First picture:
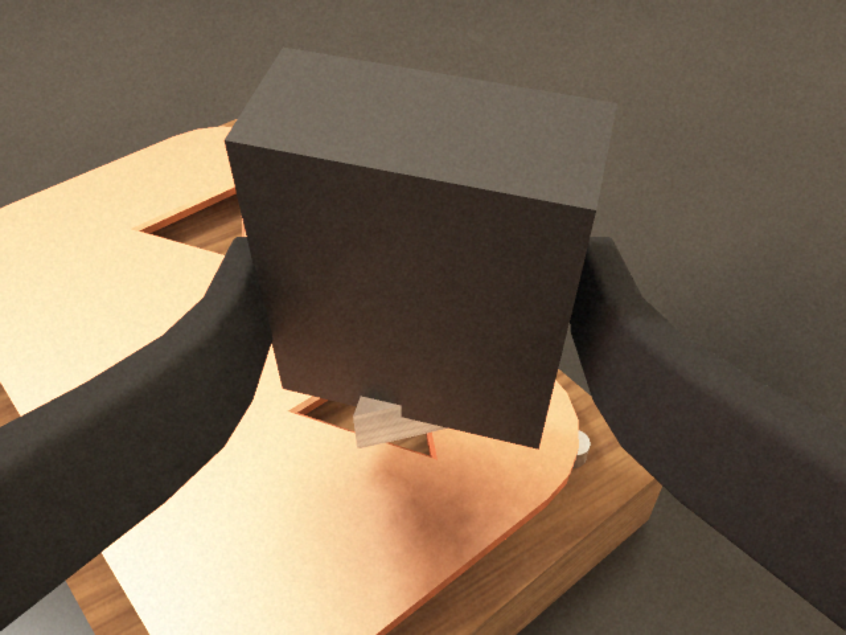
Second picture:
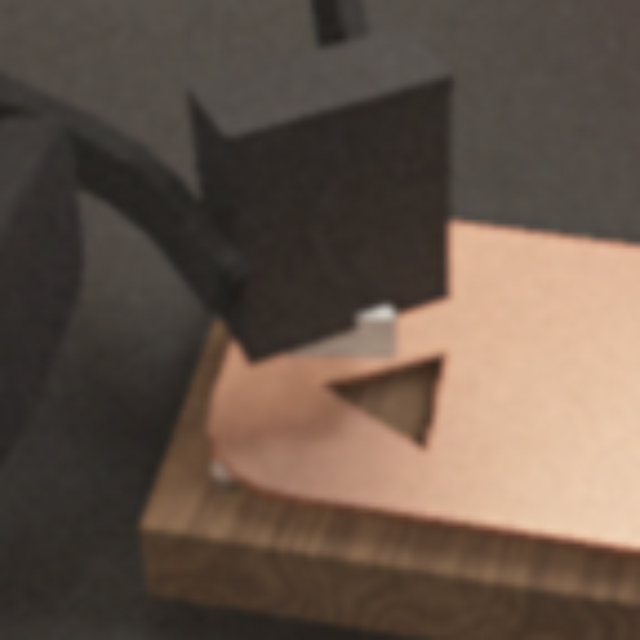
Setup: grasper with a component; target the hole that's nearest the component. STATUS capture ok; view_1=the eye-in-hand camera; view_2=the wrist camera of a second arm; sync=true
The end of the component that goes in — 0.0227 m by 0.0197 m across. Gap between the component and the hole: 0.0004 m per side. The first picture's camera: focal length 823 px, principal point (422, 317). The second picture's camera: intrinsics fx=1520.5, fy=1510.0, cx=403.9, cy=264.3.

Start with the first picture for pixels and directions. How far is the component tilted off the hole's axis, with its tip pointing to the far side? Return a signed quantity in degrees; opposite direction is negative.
4
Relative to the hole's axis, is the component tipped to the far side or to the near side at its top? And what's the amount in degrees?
near side, 4°
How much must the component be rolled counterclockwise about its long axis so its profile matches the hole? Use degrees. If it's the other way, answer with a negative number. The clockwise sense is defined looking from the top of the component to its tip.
-36
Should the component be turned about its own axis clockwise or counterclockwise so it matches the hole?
clockwise
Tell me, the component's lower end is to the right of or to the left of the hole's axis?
right
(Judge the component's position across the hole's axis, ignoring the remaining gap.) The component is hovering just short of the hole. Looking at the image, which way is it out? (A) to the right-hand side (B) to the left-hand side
A
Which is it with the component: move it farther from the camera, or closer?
Move it farther from the camera, 9 mm.
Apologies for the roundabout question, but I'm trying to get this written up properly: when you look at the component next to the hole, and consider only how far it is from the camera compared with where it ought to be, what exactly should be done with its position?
Move it farther from the camera
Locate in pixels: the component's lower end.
(422, 396)
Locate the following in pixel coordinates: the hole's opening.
(379, 399)
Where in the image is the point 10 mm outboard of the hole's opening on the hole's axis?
(376, 361)
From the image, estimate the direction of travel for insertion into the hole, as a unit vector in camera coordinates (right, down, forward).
[0.00, 0.67, 0.74]
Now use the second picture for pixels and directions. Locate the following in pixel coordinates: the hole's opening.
(396, 391)
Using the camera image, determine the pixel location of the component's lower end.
(333, 333)
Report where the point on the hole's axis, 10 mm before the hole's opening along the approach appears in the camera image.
(399, 352)
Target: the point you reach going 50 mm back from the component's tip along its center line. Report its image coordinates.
(320, 86)
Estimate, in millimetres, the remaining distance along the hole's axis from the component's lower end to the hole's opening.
12 mm
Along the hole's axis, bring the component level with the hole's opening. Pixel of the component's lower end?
(333, 383)
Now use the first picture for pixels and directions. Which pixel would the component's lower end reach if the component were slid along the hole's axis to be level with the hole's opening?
(422, 443)
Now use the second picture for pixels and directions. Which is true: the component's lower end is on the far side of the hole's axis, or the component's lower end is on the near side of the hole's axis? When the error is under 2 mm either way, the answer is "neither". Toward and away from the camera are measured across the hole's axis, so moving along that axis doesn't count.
neither
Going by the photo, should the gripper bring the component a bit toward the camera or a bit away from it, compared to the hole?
A bit toward the camera, 2 mm.
